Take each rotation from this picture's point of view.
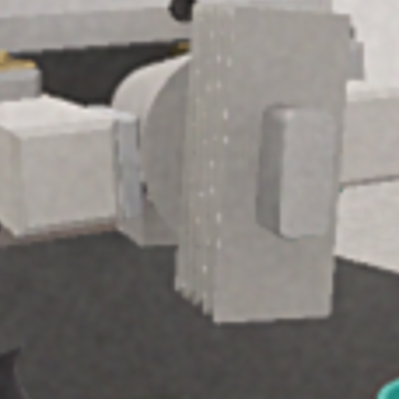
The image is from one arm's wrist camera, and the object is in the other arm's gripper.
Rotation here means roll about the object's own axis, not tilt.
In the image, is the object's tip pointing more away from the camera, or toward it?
toward

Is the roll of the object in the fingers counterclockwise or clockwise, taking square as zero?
clockwise
